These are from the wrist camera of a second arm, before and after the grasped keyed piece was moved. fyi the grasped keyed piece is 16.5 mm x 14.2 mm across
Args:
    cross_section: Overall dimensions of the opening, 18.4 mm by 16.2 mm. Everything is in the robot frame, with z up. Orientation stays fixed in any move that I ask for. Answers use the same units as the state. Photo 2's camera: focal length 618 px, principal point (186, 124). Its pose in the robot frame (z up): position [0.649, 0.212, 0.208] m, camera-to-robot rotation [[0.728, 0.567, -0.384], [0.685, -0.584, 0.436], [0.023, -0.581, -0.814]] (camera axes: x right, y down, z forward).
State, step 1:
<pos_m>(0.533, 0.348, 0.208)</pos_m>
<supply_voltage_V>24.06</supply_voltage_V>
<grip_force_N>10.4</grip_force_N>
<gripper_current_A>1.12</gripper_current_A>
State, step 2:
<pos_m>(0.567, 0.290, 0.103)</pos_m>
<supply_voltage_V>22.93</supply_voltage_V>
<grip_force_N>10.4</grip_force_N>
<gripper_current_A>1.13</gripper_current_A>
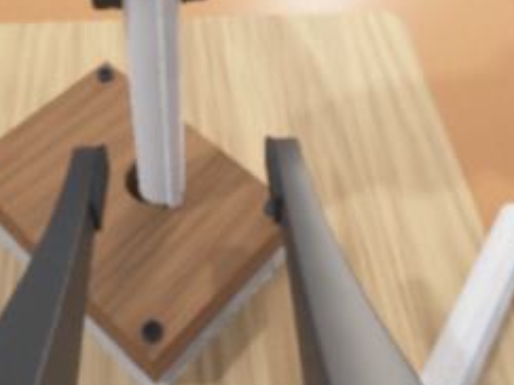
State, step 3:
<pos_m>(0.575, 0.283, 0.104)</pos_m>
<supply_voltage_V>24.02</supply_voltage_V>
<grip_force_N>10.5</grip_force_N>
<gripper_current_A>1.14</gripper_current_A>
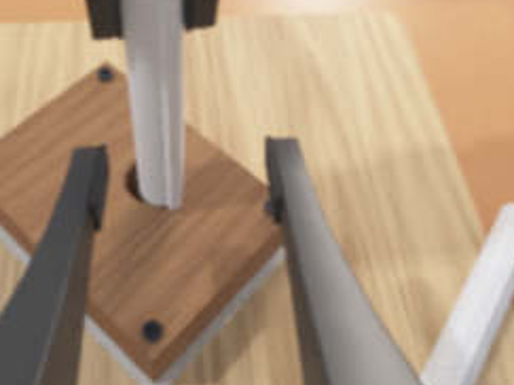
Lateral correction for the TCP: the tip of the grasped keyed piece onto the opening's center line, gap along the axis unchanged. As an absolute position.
(0.569, 0.283, 0.104)
